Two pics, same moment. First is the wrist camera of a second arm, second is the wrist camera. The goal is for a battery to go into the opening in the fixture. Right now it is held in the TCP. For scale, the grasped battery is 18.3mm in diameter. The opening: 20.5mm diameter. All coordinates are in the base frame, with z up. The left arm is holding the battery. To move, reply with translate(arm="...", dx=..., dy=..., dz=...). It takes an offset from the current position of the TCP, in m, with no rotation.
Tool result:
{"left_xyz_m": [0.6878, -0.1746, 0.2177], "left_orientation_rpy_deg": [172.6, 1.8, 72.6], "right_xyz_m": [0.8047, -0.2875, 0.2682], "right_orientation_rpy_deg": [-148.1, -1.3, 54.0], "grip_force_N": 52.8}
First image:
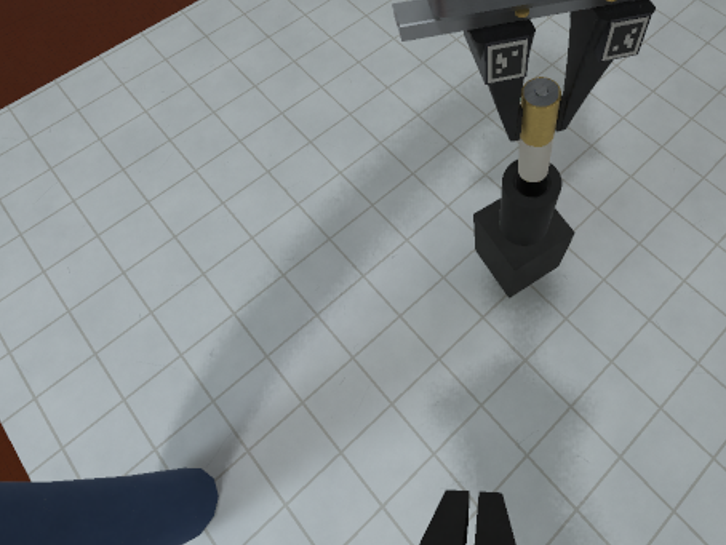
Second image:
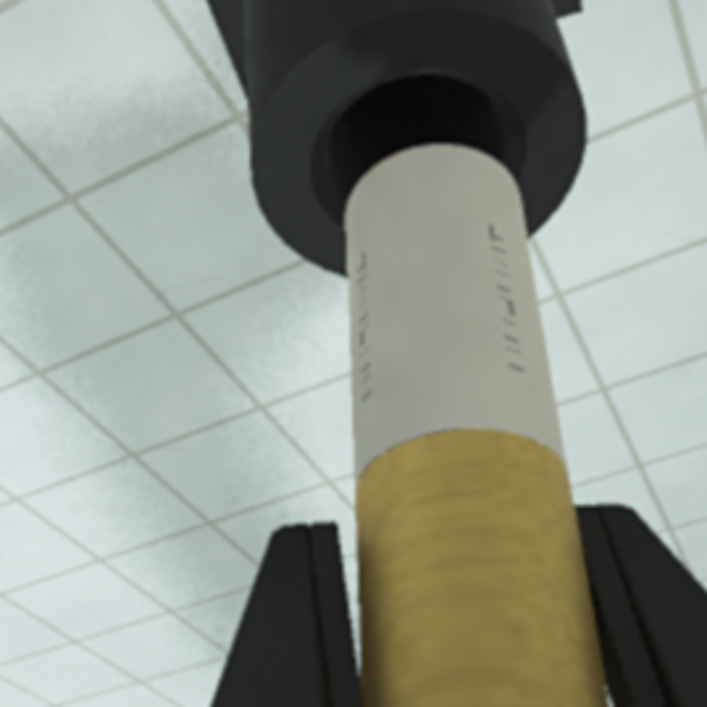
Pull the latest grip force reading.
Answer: 52.8 N
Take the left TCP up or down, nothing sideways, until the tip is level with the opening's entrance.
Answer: translate(arm="left", dx=0.0000, dy=0.0000, dz=-0.0106)
